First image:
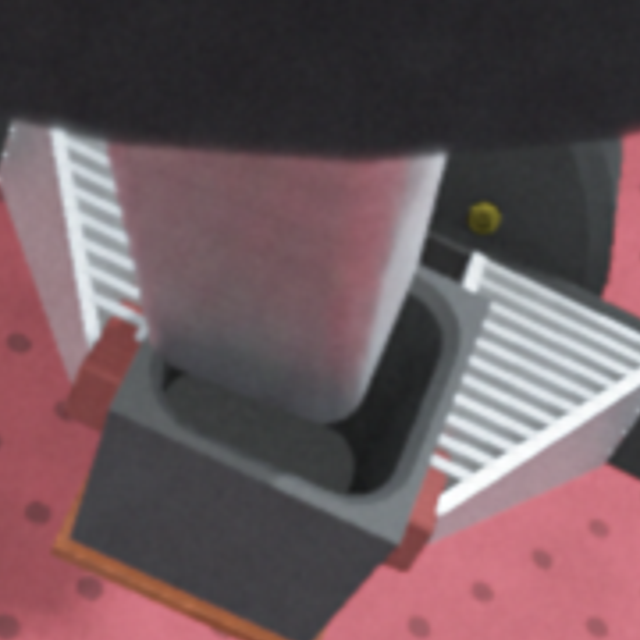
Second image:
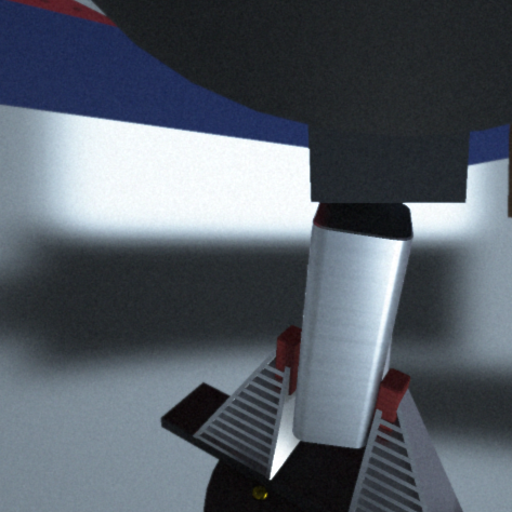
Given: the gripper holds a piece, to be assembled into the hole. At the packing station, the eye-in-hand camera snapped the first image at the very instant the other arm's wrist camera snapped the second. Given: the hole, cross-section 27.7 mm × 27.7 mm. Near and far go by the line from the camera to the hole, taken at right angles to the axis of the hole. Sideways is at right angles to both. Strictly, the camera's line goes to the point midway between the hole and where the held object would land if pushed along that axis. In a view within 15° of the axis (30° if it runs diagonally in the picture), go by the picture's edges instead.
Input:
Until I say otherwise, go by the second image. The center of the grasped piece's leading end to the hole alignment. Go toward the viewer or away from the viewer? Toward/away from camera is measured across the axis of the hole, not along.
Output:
Away
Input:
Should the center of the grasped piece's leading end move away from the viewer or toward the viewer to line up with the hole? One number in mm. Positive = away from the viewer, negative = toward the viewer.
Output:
2.4
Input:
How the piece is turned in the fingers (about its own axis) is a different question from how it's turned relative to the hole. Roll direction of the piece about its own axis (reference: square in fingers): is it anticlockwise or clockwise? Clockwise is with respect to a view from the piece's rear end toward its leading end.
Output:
Clockwise
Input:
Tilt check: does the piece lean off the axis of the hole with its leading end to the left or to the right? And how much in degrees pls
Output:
Right, 9 degrees
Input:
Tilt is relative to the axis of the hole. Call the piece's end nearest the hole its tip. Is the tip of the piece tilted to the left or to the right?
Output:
The tip is tilted to the right.
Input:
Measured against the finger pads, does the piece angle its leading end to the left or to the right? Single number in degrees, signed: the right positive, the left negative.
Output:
0
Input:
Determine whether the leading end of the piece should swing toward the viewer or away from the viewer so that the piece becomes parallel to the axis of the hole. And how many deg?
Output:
Away, 15 degrees
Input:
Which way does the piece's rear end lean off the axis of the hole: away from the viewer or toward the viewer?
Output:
Away
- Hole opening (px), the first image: (310, 352)
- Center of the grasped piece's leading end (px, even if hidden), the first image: (283, 293)
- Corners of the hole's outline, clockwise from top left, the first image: (241, 202), (461, 309), (382, 509), (146, 398)
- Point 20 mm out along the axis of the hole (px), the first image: (364, 252)
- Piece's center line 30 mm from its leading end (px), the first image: (288, 165)
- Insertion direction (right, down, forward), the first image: [-0.23, 0.32, 0.92]
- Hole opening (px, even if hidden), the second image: (386, 194)
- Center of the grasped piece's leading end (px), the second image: (365, 213)
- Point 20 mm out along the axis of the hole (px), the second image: (385, 270)
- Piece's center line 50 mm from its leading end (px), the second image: (341, 363)
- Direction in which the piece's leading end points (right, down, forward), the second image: [0.15, -0.86, -0.48]
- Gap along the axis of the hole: 4.3 mm
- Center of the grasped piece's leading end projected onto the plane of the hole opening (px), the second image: (365, 195)
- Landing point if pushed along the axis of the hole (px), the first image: (273, 314)
